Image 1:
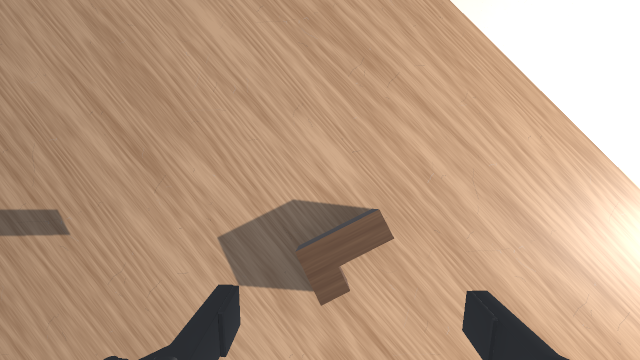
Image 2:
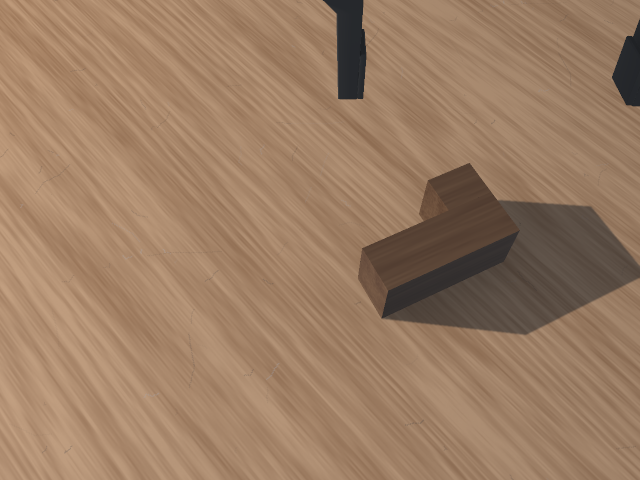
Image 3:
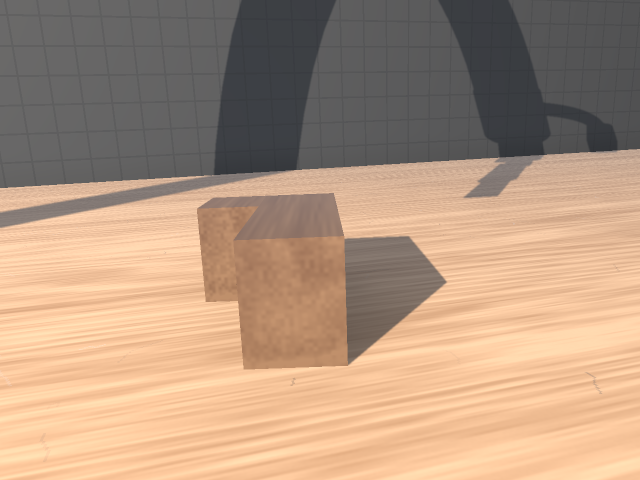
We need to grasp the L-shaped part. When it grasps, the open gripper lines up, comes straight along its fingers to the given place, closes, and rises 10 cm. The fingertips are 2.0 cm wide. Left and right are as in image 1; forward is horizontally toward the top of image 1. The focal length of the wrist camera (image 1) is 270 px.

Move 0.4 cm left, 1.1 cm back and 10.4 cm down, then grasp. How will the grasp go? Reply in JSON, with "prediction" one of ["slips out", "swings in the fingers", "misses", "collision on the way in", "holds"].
{"prediction": "holds"}

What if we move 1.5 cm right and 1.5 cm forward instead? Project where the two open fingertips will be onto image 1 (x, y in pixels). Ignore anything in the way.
[272, 271] and [494, 276]

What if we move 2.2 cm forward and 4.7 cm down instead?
[264, 241] and [423, 244]

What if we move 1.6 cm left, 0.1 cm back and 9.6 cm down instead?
[257, 261] and [382, 264]

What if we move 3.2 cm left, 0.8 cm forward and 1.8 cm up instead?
[144, 301] and [403, 307]
